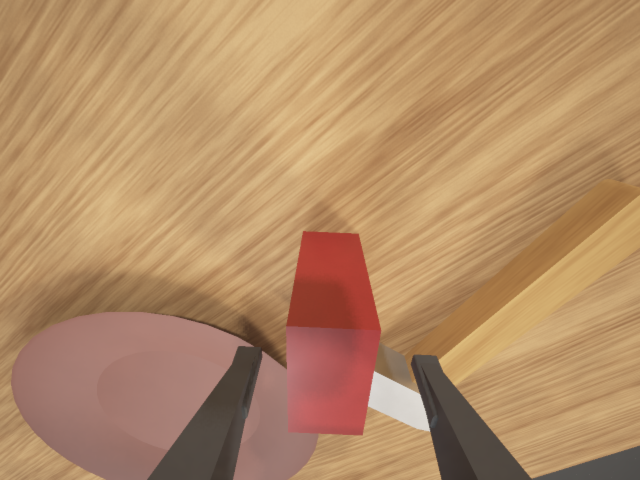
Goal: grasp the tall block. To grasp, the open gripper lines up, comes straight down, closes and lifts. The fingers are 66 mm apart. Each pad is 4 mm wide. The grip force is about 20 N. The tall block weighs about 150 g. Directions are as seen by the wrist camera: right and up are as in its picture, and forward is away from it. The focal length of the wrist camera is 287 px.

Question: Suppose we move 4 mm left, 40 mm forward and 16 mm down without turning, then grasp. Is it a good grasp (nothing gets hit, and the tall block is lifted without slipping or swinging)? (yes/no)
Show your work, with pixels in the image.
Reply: Open fingertips: [268, 353] and [381, 358]
Their height above the table: 38 mm
Way in: clear.
The fingers overlap it by 42 mm from their tips.
Width at the pads: 33 mm
Once gripped, the pads press on it head-on.
Weight: about 150 g
Center of mass: [328, 318], 31 mm horizontally from the middle of where it's gripped
The pads can hold that.
Answer: yes
